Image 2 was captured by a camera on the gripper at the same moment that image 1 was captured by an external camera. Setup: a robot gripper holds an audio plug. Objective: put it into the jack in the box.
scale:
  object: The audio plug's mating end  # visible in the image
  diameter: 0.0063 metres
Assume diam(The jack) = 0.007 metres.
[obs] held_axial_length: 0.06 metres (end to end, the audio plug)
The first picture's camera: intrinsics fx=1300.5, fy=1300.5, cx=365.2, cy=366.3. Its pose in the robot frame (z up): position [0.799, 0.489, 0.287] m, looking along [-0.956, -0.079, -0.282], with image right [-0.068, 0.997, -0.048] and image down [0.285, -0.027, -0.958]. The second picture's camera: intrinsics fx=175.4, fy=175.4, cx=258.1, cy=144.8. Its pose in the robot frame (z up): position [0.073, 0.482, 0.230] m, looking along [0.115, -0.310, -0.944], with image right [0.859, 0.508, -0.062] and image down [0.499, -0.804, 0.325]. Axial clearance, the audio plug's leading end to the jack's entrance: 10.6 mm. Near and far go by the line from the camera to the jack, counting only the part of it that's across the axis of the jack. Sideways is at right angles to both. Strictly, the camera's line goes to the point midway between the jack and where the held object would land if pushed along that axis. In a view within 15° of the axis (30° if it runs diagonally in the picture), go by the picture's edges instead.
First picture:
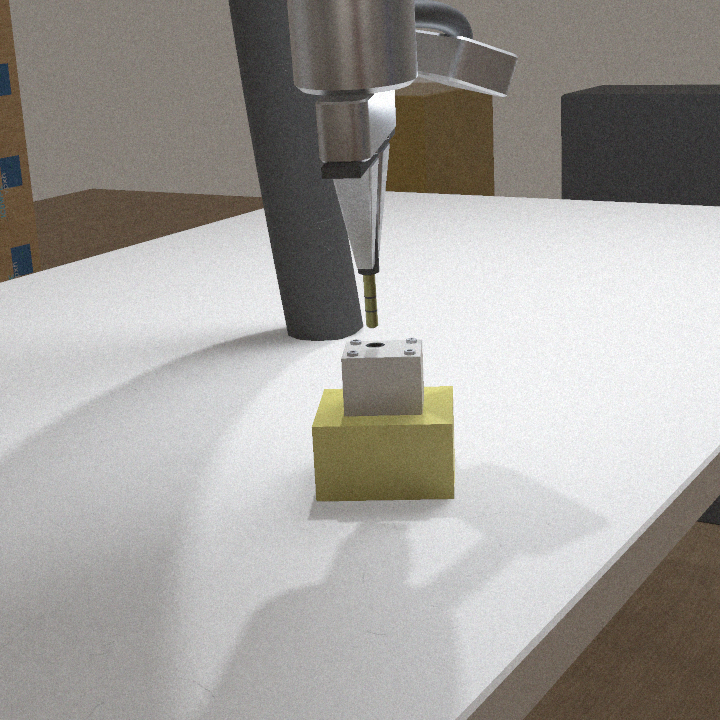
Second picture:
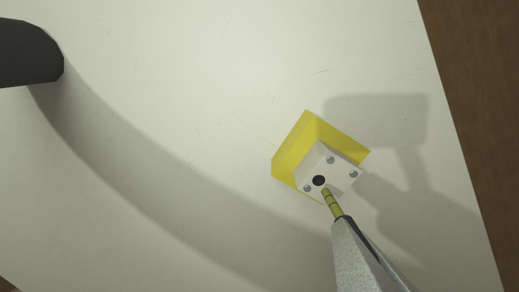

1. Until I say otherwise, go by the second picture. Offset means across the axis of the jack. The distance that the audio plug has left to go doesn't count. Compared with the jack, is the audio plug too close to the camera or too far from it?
Too far
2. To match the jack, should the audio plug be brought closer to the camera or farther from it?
Closer
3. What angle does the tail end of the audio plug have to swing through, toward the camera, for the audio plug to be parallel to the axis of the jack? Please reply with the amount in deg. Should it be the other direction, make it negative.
5
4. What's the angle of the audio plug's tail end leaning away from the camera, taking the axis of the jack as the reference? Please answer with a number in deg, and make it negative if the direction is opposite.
5
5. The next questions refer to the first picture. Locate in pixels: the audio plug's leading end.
(372, 327)
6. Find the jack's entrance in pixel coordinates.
(375, 345)
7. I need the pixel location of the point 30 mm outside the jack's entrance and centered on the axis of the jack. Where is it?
(372, 289)
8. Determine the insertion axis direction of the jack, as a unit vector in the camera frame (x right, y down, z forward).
[0.05, 0.96, 0.28]
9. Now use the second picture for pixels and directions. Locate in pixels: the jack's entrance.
(318, 180)
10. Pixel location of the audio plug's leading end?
(324, 190)
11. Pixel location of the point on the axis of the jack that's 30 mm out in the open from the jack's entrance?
(331, 205)
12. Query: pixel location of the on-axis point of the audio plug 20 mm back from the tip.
(336, 209)
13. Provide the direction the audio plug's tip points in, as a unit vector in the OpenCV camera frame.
[-0.01, -0.38, 0.93]
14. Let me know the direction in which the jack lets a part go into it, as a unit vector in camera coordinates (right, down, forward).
[0.06, -0.32, 0.94]
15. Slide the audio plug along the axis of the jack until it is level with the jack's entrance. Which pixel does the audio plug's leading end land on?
(320, 182)
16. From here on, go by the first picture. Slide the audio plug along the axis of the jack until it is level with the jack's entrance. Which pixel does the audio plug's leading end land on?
(373, 346)
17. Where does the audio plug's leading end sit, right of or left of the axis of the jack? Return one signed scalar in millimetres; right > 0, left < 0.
-1
